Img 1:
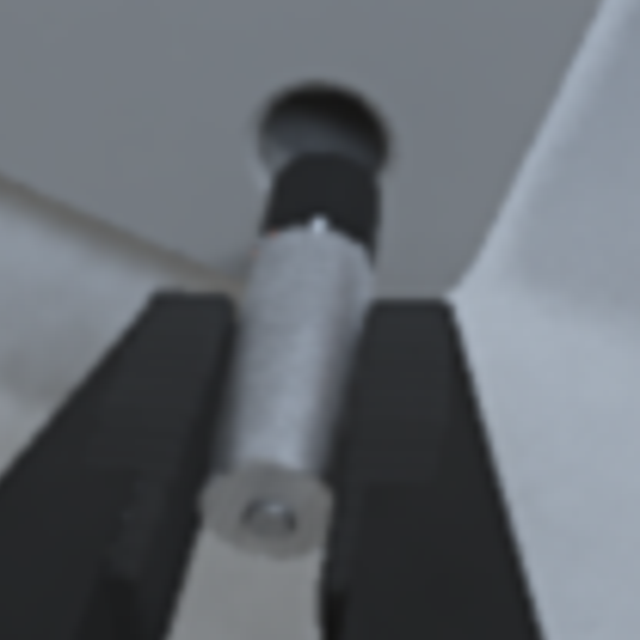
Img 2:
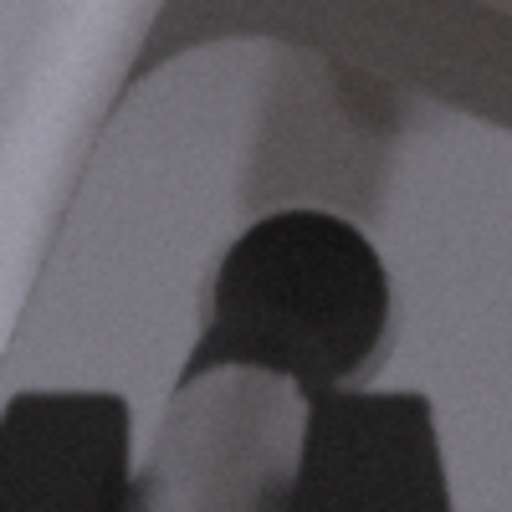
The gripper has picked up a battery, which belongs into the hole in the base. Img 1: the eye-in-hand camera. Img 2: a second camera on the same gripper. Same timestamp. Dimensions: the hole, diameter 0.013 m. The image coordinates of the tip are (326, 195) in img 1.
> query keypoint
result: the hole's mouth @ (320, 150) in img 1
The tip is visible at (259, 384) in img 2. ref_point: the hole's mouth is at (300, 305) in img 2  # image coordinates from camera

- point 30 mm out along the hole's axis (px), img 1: (277, 292)
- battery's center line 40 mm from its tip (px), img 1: (277, 478)
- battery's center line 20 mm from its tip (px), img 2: (223, 495)
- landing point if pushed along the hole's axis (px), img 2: (274, 312)
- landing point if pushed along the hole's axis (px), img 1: (340, 146)
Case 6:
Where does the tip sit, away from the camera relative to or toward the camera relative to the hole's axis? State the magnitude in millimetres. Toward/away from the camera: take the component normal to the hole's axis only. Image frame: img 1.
toward, 1 mm
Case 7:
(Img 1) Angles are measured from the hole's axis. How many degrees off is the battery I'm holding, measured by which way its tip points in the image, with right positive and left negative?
-3°
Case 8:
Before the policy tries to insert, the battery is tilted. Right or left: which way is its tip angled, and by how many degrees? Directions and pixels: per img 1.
Left, 3 degrees
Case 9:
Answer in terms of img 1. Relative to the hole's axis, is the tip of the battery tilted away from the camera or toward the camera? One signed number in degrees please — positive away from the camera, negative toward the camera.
-7
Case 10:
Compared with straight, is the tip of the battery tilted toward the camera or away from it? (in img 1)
The tip is tilted 7° toward the camera.
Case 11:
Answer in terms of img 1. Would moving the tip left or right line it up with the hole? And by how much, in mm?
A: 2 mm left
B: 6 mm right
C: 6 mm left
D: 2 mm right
A
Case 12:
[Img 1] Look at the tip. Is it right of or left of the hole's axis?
right
